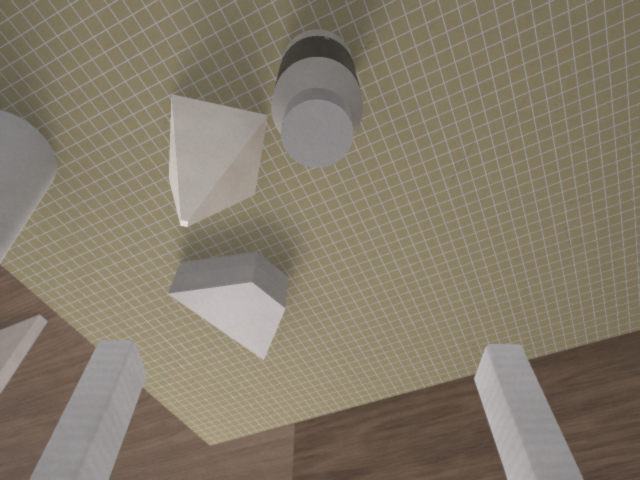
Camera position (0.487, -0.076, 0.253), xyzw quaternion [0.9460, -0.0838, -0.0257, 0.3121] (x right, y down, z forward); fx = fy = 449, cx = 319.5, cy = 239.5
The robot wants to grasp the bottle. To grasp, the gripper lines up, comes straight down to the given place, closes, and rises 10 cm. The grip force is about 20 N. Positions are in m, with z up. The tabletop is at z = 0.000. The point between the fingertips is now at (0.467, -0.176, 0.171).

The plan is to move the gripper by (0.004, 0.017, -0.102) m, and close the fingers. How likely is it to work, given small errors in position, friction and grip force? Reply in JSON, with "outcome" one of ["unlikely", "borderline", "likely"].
{"outcome": "borderline"}

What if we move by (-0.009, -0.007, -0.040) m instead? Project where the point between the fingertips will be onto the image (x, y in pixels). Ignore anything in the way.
(291, 287)

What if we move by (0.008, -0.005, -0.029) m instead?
(338, 297)
